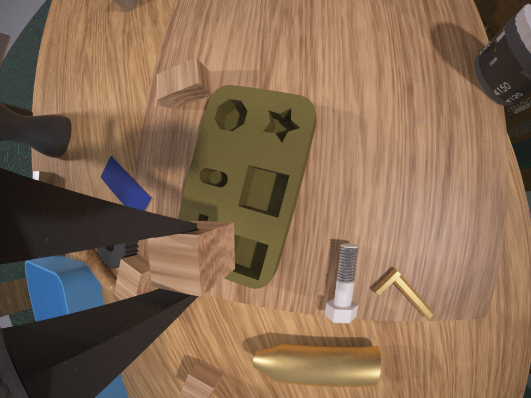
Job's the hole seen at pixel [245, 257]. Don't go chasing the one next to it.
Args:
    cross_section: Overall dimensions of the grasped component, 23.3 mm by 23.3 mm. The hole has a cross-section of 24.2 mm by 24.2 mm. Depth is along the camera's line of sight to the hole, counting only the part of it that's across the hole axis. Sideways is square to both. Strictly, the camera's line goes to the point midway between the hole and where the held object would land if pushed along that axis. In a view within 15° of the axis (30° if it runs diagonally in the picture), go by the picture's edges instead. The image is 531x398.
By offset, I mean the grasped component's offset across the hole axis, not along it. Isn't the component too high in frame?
Yes

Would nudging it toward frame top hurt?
Yes

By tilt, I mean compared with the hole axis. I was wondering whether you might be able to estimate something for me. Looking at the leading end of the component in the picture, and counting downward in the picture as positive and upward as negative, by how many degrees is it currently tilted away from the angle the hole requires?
-2°

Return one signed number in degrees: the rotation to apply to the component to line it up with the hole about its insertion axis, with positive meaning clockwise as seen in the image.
15

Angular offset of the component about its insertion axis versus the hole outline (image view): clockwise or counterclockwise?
counterclockwise

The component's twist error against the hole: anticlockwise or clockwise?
The twist error is anticlockwise.

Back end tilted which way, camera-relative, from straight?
Away from the camera.

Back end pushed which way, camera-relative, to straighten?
Toward the camera.

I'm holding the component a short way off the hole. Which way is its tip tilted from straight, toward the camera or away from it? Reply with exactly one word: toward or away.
toward
